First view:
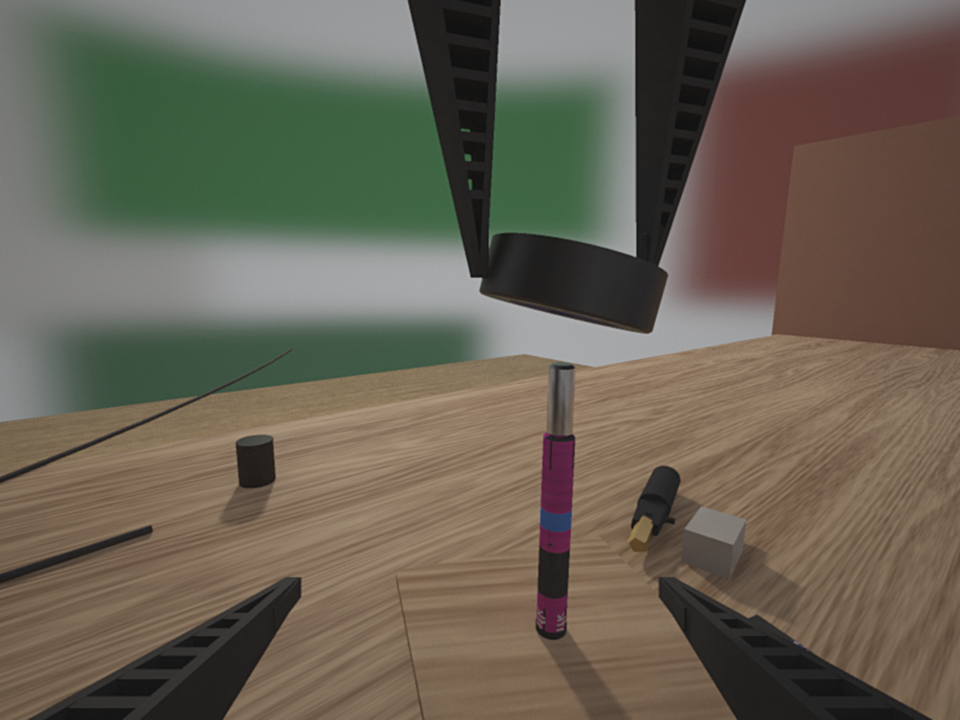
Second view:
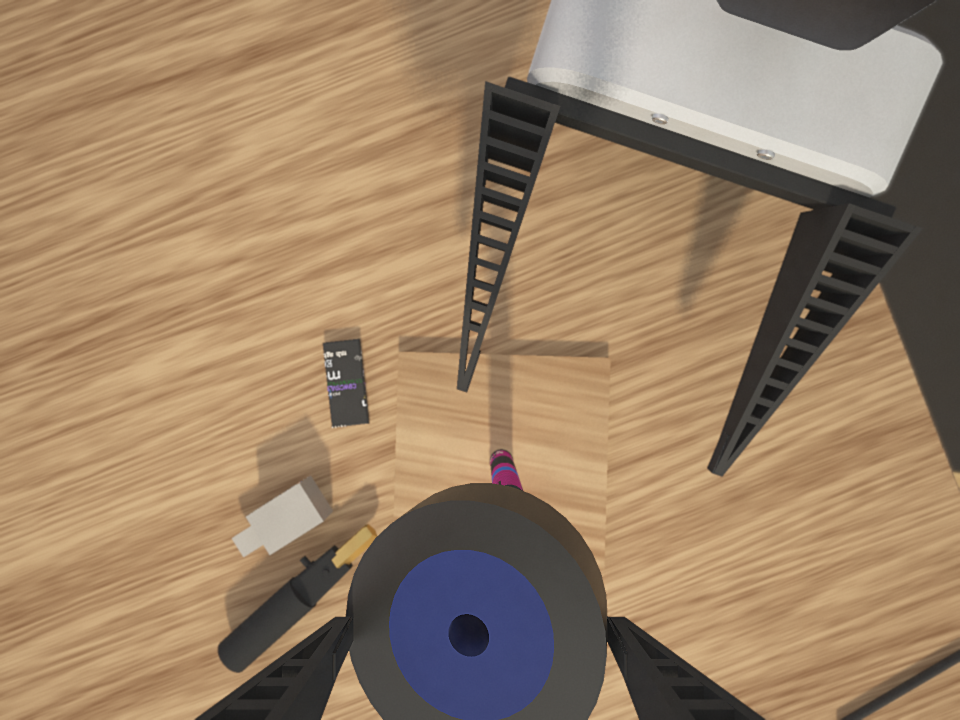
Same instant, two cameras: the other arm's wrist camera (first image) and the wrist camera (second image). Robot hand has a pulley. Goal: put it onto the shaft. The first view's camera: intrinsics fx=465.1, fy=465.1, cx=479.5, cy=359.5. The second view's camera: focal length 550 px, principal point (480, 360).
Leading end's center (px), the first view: (562, 313)
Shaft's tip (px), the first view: (562, 363)
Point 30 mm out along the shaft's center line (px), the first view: (566, 259)
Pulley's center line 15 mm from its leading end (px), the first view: (574, 267)
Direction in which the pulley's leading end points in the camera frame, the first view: [-0.24, 0.97, 0.10]
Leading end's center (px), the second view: (487, 599)
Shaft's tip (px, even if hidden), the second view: (514, 522)
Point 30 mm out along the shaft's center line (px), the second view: (523, 564)
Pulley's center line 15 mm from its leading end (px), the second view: (472, 628)
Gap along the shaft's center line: 13.5 mm
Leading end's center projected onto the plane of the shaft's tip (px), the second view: (487, 576)
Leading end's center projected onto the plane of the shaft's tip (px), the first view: (560, 355)

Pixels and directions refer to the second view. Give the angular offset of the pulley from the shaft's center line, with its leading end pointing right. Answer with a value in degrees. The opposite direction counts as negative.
14

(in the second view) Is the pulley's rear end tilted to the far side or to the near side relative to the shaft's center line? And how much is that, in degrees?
Near side, 2 degrees

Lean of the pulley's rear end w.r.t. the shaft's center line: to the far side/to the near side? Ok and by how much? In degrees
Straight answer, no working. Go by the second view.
Near side, 2 degrees

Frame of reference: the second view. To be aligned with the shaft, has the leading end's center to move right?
Yes

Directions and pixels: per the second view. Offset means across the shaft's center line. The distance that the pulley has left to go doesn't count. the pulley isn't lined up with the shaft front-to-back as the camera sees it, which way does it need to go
forward, toward the camera

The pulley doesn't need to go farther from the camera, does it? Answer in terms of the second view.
No, it doesn't.
